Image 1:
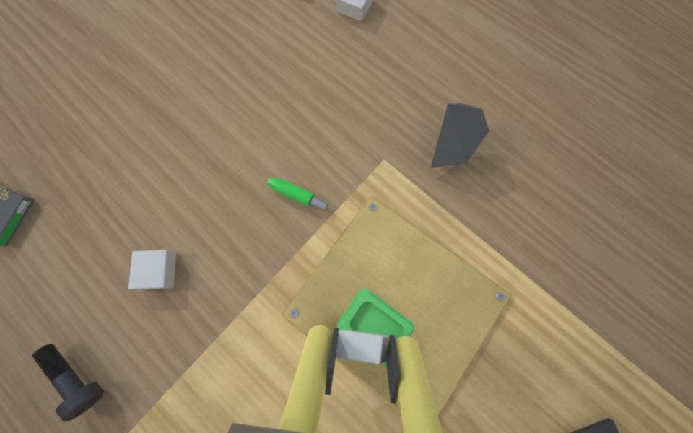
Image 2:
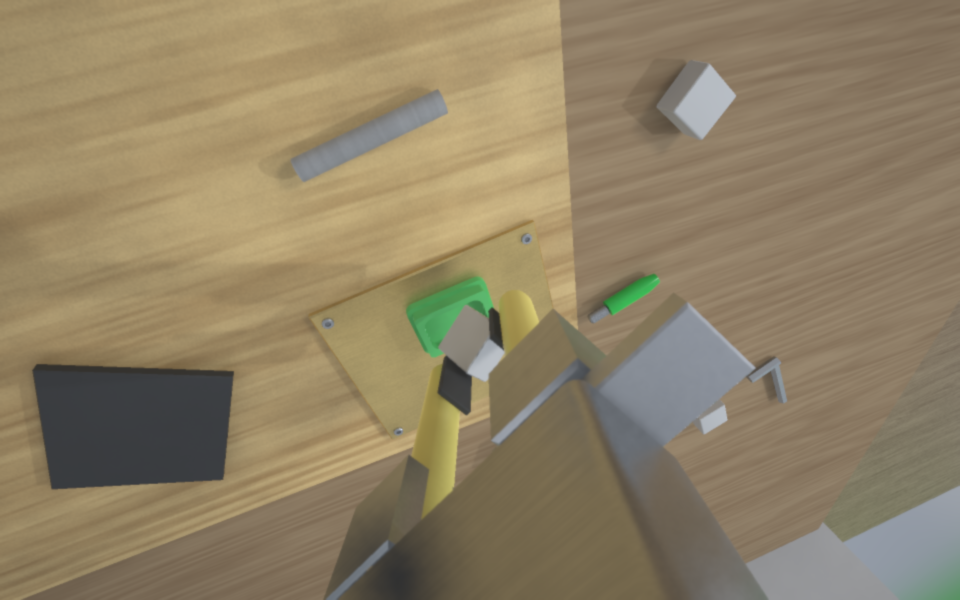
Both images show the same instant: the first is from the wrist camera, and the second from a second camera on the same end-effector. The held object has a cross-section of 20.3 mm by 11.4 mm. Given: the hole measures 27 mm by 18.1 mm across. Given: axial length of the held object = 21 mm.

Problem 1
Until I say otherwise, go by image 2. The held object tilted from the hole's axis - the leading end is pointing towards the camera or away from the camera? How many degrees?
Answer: Away, 4°

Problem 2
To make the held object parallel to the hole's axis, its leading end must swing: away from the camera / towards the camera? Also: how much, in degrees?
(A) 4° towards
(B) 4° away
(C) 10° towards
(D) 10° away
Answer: A

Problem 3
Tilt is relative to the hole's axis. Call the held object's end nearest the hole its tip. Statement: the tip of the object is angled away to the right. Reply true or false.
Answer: false

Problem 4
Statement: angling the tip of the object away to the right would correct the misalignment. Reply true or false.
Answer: true

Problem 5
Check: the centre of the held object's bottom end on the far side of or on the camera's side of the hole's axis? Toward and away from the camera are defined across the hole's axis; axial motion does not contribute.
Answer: Camera's side

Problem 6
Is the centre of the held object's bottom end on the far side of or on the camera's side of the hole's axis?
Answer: Camera's side

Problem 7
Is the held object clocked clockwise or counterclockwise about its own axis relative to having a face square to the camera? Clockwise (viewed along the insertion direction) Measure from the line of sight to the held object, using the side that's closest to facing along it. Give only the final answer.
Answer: Counterclockwise

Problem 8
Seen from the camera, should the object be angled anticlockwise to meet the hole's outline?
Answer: No

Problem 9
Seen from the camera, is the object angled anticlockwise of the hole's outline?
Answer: Yes

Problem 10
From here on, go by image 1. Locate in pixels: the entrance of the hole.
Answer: (376, 327)

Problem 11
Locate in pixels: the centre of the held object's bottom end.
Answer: (369, 345)

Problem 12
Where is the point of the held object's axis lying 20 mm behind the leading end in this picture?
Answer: (359, 346)

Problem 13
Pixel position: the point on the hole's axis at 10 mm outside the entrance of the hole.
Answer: (378, 329)

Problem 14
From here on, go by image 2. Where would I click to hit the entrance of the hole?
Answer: (457, 325)

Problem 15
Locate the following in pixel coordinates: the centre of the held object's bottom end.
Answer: (460, 331)

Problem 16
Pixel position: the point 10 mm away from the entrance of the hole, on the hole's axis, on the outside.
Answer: (464, 339)

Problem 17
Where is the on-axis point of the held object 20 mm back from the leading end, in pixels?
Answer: (489, 352)

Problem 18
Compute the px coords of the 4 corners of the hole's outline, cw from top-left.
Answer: (421, 322), (480, 297), (491, 327), (435, 352)

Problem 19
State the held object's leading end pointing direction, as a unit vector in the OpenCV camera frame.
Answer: [-0.55, -0.34, 0.77]

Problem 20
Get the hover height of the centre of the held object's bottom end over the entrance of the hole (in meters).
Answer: 0.014 m

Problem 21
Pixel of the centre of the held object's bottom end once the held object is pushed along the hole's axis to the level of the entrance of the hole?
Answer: (451, 311)

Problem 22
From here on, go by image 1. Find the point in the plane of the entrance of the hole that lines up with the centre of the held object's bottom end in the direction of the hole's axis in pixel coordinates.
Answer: (367, 341)
